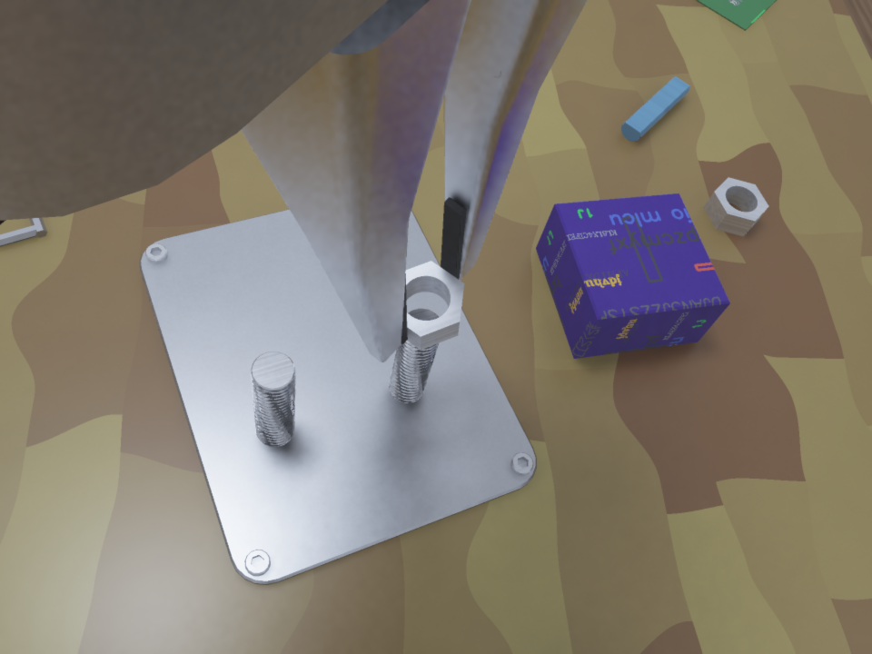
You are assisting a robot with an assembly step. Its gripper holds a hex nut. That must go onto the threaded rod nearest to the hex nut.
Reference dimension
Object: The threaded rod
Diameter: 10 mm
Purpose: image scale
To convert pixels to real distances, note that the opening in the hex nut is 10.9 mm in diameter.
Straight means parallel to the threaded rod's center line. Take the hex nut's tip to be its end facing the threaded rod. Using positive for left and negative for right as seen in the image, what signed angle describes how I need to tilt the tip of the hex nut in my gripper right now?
5°

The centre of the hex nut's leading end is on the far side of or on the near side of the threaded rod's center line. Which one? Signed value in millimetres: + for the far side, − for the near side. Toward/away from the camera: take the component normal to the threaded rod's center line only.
0.1

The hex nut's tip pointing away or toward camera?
away

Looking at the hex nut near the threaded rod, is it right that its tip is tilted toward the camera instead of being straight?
No

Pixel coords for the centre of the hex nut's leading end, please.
[425, 313]

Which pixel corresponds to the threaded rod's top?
[422, 325]

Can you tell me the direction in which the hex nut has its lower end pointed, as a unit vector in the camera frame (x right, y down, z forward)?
[-0.02, 0.38, 0.92]

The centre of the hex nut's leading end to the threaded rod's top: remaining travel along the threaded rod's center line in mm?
5.1 mm

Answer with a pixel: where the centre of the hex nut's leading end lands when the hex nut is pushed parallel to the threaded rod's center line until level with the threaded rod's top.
[422, 324]

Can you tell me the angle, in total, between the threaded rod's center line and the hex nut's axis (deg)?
11°
